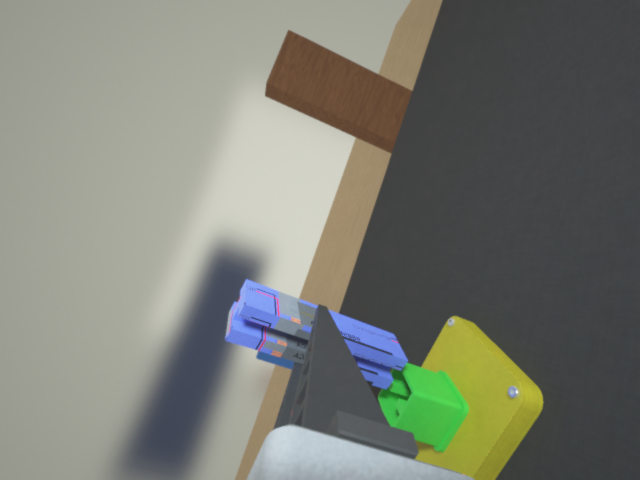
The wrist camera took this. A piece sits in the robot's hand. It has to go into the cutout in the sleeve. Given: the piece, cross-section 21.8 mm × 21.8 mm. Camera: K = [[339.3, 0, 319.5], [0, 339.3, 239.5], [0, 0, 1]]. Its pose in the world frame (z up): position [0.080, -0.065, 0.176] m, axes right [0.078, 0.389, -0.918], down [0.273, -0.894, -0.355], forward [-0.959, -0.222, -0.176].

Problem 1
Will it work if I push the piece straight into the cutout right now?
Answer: Not yet. Swing the piece's back end 9° to the far side, pivoting on its tip. Roll it 6° counterclockwise, as seen from its back end. Move the piece 16.7 mm toward the bottom of the picture and 1.3 mm to the near side. Then slide it straight in.

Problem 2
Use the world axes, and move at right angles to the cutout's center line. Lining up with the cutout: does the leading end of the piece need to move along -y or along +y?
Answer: -y

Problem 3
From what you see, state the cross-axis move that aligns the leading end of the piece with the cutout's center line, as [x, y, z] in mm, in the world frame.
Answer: [9.7, -13.6, 0.0]

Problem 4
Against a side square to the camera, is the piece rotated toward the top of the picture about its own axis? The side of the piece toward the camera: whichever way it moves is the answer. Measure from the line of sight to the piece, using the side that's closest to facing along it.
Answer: no

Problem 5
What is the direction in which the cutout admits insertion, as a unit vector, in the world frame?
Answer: [0.00, 0.00, -1.00]
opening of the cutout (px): [394, 394]
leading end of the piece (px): [390, 360]
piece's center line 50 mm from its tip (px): [314, 335]
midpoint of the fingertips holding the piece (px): [312, 327]
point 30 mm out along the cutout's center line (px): [345, 379]
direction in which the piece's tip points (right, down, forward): [0.86, 0.39, 0.33]
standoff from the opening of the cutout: 6.3 mm
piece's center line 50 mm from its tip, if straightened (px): [309, 334]
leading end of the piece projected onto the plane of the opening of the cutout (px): [399, 364]
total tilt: 9°
